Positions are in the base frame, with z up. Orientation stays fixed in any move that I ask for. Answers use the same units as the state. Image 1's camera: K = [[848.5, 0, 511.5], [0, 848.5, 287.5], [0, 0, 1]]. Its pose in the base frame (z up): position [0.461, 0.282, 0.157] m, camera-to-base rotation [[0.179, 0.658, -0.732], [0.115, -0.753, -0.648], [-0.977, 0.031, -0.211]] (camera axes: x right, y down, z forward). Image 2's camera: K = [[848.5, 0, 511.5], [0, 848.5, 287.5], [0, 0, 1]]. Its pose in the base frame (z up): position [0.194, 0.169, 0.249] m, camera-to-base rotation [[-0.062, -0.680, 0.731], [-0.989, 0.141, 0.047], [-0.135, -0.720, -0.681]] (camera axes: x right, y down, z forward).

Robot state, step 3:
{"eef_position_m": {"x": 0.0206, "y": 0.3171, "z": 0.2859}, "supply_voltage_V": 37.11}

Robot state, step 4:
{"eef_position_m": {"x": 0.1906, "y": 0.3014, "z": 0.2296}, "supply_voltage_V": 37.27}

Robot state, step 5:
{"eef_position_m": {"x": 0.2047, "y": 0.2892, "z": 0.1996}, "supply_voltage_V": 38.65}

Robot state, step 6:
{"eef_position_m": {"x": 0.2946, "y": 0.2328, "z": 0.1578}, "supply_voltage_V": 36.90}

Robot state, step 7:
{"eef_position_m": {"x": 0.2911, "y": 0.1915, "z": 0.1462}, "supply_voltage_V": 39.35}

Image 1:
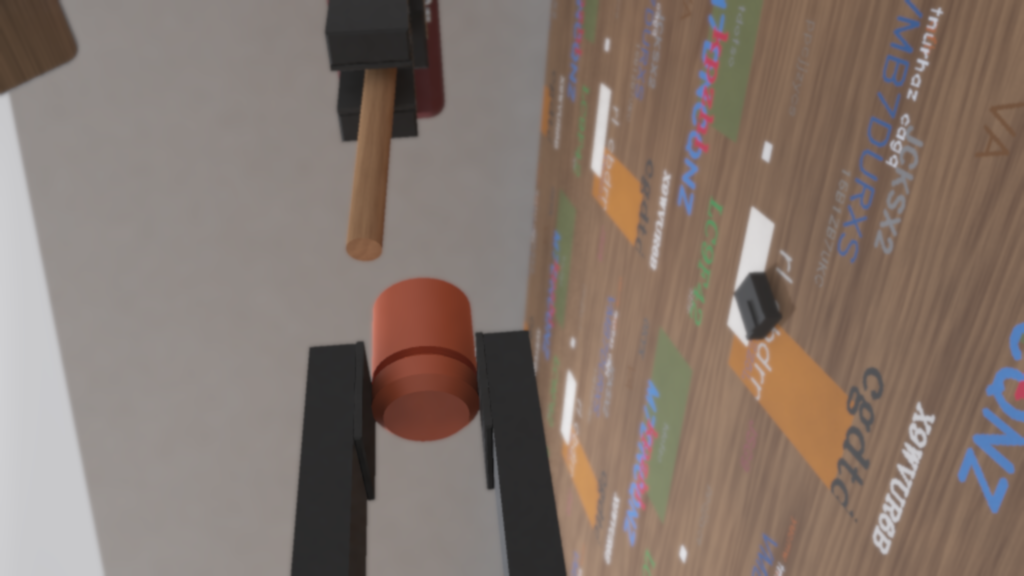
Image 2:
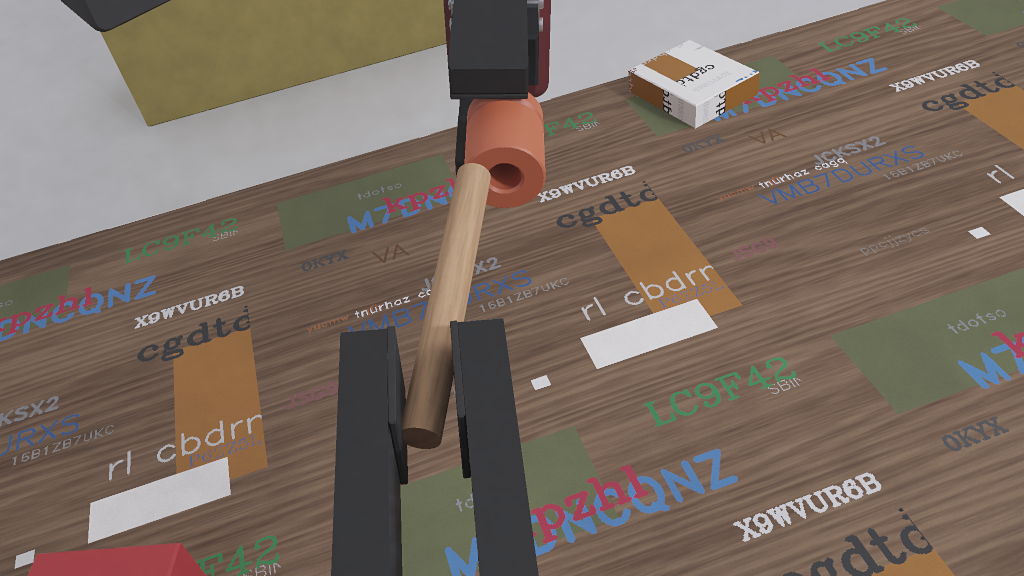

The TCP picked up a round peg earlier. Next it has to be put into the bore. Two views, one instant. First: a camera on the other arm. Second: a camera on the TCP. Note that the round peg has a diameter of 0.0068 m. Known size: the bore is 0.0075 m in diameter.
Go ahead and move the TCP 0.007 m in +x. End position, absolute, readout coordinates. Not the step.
{"x": 0.2981, "y": 0.1915, "z": 0.1462}
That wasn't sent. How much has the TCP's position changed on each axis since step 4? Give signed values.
{"x": 0.1005, "y": -0.1099, "z": -0.0834}
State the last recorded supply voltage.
39.35 V
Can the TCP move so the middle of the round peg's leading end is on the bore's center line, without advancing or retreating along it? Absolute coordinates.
{"x": 0.2915, "y": 0.1868, "z": 0.1355}
